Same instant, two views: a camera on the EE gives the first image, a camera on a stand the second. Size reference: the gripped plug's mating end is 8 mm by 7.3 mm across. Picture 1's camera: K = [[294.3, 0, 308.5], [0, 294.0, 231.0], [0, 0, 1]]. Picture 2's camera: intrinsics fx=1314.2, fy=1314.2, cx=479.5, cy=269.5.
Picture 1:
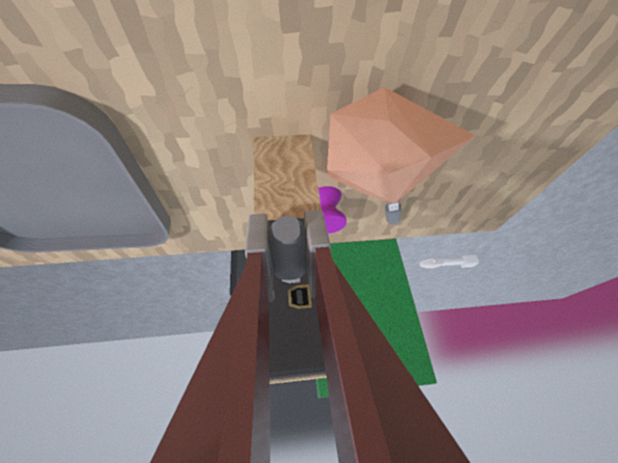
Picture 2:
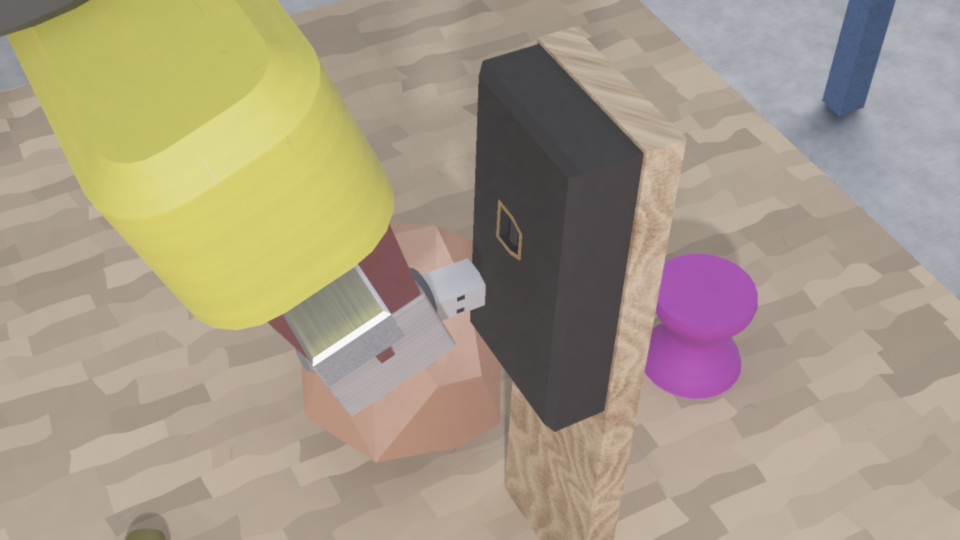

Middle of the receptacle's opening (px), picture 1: (299, 296)
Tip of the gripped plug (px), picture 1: (290, 274)
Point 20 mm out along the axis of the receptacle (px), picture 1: (299, 280)
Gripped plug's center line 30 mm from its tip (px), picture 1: (287, 241)
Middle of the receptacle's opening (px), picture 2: (509, 232)
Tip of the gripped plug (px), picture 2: (477, 283)
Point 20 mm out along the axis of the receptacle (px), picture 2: (420, 264)
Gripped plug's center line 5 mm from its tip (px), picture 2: (455, 291)
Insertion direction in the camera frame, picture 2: [0.88, -0.32, 0.35]
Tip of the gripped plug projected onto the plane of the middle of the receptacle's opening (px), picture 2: (515, 269)
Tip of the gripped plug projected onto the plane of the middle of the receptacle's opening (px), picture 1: (290, 281)
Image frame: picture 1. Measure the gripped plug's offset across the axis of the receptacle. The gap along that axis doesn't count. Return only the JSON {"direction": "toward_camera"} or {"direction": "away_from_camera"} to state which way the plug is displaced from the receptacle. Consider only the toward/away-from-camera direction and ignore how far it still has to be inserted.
{"direction": "away_from_camera"}
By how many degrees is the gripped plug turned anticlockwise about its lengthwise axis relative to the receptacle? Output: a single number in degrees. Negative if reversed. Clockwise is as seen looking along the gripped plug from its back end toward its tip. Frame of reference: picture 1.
0
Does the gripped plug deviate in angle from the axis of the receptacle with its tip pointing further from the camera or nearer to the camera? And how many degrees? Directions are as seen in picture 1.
0 degrees
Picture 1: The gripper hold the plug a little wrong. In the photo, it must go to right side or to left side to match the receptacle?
Right side
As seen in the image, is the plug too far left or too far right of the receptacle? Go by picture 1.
Too far left
